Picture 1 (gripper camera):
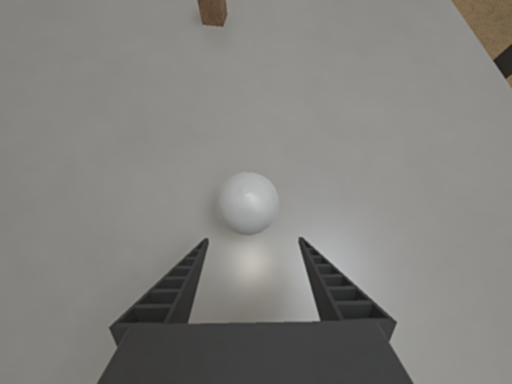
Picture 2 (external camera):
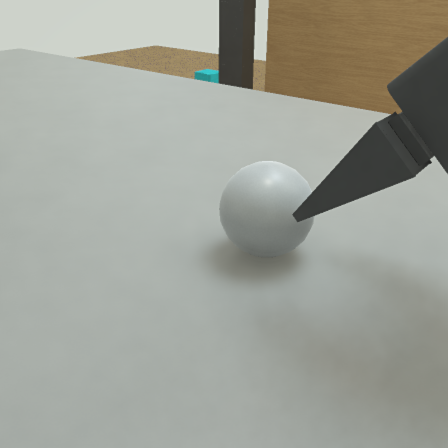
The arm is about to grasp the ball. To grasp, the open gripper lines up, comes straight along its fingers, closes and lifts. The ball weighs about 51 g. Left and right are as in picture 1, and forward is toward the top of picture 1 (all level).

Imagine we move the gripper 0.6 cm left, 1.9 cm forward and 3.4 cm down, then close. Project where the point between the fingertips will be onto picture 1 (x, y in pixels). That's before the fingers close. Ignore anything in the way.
(247, 225)

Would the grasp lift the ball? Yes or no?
No

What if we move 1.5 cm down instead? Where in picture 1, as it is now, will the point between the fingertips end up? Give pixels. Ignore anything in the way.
(253, 243)
